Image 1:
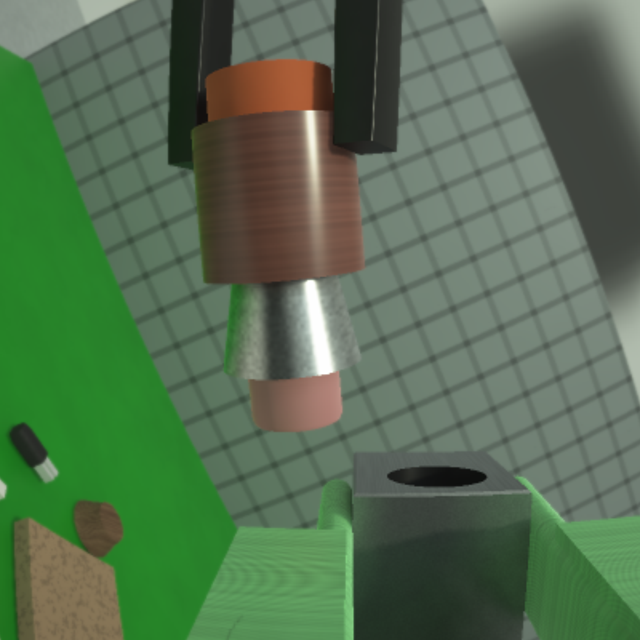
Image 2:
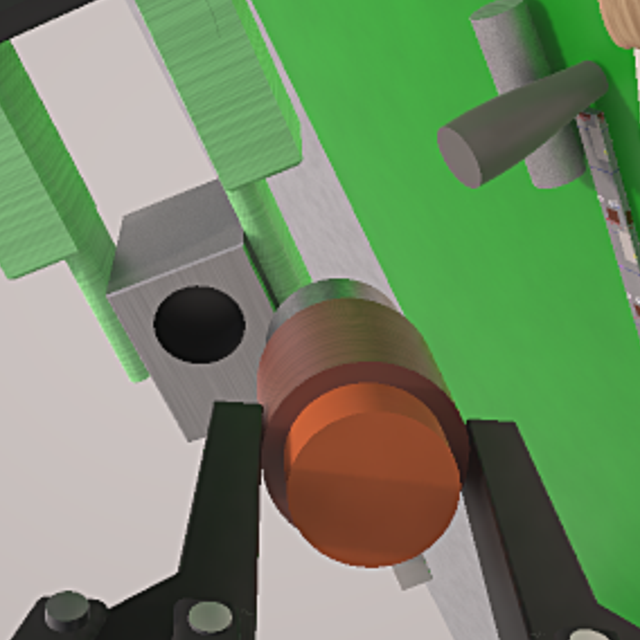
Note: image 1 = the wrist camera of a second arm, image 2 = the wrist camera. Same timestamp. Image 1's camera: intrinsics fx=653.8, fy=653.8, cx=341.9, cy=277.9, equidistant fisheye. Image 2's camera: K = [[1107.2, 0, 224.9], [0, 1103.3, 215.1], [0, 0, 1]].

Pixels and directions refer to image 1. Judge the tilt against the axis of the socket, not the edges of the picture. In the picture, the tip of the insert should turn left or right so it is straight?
left
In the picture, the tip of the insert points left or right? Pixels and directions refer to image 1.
right
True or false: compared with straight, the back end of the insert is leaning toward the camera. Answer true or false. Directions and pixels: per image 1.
true
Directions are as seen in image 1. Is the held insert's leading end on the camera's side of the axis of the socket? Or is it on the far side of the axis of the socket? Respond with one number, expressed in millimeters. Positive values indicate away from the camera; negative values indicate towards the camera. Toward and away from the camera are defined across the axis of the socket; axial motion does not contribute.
3.8
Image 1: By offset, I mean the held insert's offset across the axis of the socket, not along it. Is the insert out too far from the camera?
Yes
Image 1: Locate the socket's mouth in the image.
(437, 476)
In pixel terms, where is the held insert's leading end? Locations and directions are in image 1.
(297, 418)
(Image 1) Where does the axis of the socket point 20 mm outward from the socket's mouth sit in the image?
(439, 368)
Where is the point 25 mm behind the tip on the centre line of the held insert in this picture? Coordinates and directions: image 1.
(285, 287)
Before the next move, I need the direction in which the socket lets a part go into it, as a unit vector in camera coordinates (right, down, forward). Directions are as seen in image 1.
[-0.01, 1.00, -0.09]
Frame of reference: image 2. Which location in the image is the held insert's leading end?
(331, 324)
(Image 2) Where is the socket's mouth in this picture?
(199, 325)
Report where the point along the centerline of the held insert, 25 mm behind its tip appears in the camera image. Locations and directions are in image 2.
(344, 376)
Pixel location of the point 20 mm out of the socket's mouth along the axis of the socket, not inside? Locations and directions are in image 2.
(195, 381)
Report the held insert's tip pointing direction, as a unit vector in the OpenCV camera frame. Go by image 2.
[0.00, -0.25, 0.97]
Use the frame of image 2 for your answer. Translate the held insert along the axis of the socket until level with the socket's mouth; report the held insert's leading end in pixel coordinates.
(327, 298)
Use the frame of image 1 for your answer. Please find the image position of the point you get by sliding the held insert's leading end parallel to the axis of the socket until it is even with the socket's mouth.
(297, 470)
